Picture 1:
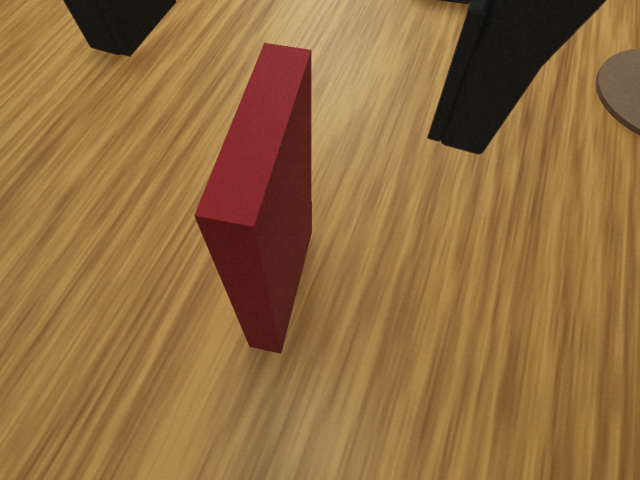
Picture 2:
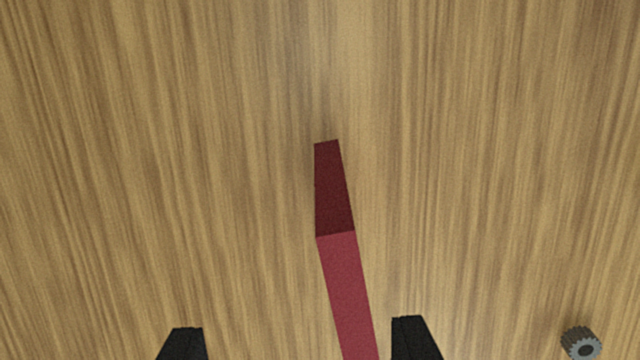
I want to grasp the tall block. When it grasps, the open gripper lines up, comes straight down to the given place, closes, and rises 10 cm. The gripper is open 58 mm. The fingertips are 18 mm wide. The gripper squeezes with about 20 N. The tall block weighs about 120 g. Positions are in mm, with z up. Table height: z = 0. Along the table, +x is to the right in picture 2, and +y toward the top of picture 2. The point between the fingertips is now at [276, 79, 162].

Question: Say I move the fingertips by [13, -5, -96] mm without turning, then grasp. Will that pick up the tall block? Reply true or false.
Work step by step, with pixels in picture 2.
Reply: Open fingertips: [274, 220] and [385, 214]
Their height above the table: 65 mm
Way in: clear.
The fingers overlap it by 55 mm from their tips.
Width at the pads: 18 mm
Once gripped, the pads press on it head-on.
Weight: about 120 g
Center of mass: [341, 233], 14 mm horizontally from the middle of where it's gripped
The pads can hold that.
Answer: true
